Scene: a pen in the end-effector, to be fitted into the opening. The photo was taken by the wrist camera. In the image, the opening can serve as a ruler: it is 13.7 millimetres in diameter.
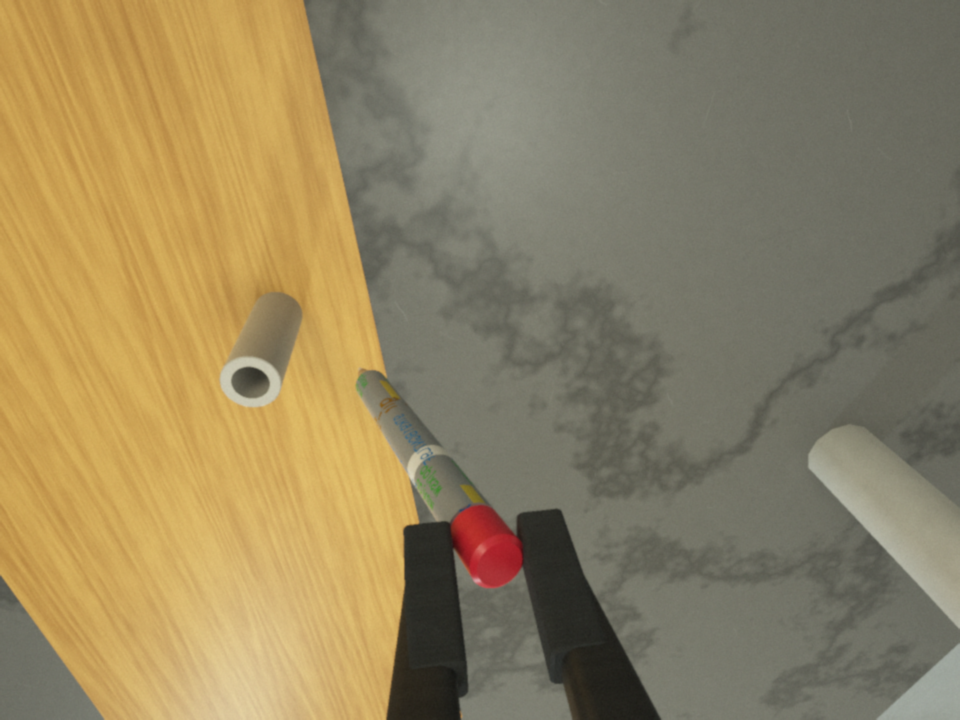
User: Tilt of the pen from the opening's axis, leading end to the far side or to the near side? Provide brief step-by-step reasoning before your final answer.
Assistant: Leading end at [359, 368]
50 mm back along its center line: [392, 414]
If it were straight, that would be at [351, 451]
The difference has a component of 39.8 px to the near side
At about 2.86 px/mm, that's 39.8 / 2.86 = 13.9 mm
Its back end leans asin(13.9 / 50) = 16° that way, so its leading end points to the far side
Answer: Far side

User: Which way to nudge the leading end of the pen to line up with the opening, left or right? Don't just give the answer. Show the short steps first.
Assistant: Leading end at [359, 368], opening at [250, 382]
Gap along the axis ≈ 4.6 mm
Pushed straight in, it lands at [360, 362]
Its miss has a component of 101.6 px right
Scale that way ≈ 2.8 px/mm
Offset = 101.6 / 2.8 = 36.3 mm
Answer: Left

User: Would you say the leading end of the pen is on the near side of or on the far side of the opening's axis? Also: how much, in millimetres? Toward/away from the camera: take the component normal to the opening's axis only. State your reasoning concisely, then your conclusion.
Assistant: Leading end at [359, 368], opening at [250, 382]
Gap along the axis ≈ 4.6 mm
Pushed straight in, it lands at [360, 362]
Its miss has a component of 43.8 px to the near side
Scale that way ≈ 2.34 px/mm
Offset = 43.8 / 2.34 = 18.7 mm
Answer: 18.7 mm to the near side

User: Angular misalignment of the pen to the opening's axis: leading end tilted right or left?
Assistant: Left
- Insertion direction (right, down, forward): [-0.13, -0.47, 0.87]
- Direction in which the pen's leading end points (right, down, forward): [-0.37, -0.25, 0.90]
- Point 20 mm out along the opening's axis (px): [238, 412]
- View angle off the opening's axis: 33 degrees
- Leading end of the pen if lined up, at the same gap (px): [248, 389]
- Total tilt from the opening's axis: 19 degrees
